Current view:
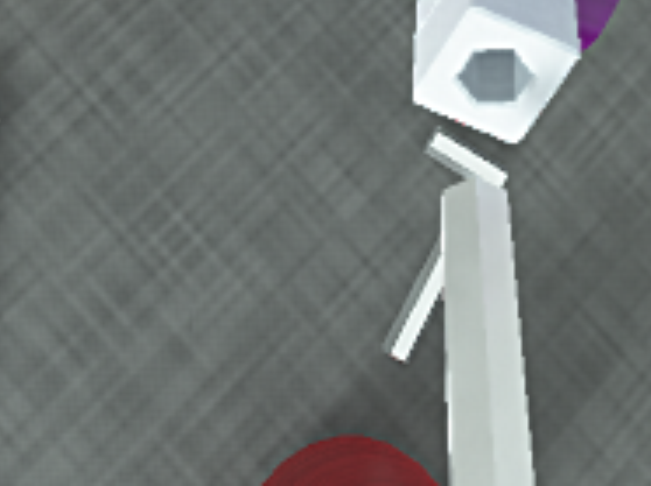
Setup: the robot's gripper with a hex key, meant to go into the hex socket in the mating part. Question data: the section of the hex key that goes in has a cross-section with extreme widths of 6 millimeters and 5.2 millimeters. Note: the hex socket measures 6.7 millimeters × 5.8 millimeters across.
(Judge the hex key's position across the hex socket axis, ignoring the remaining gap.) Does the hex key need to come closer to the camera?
Yes.

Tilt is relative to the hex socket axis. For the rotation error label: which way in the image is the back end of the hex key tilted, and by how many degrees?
Right, 3°
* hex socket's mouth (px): (495, 79)
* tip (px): (473, 202)

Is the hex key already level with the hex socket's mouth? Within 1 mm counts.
no
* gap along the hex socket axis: 11 mm
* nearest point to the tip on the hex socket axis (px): (496, 169)
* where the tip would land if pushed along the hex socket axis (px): (473, 111)
